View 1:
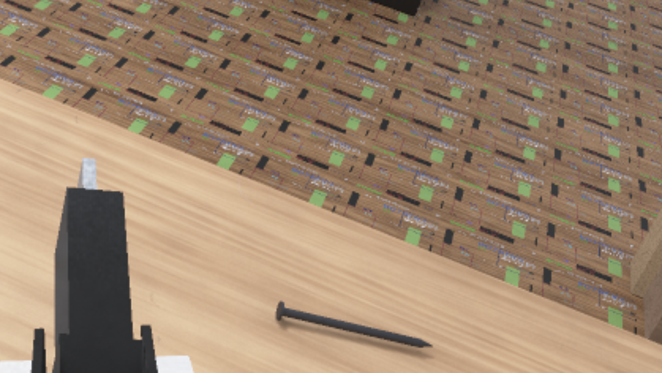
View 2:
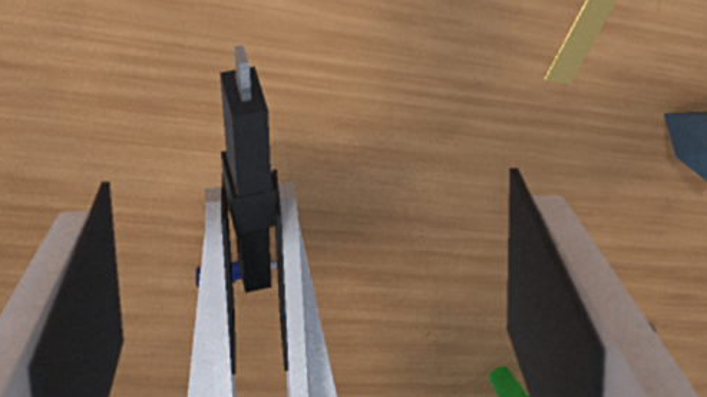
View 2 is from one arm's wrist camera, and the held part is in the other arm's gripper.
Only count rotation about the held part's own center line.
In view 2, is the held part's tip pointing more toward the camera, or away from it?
toward
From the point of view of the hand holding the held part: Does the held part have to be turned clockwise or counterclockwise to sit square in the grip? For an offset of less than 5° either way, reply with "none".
counterclockwise
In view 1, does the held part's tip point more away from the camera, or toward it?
away
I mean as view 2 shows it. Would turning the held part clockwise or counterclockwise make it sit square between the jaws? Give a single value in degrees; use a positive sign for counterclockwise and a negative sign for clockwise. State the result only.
-10
